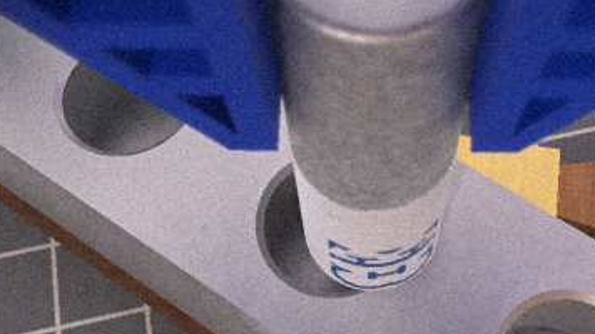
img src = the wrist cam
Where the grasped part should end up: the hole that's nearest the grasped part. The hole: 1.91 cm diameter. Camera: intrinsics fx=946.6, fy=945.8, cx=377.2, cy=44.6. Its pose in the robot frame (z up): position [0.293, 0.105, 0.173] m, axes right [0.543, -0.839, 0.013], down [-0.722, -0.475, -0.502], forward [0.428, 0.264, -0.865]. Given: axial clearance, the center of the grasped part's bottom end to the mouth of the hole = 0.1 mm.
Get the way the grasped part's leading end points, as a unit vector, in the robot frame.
[0.00, 0.00, -1.00]

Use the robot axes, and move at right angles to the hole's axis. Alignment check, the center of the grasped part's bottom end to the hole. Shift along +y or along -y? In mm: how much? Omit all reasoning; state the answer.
4.7 mm +y

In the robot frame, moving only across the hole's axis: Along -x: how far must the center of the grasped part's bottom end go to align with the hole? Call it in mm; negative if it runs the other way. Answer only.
2.4

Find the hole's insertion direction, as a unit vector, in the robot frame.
[0.00, 0.00, -1.00]

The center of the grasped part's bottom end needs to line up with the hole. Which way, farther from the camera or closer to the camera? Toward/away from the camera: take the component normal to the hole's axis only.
farther

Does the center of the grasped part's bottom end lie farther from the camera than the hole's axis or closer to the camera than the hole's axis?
closer
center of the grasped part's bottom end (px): (371, 224)
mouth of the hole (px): (333, 220)
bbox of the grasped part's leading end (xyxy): [304, 162, 438, 291]
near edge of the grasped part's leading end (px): (374, 291)
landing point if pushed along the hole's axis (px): (371, 224)
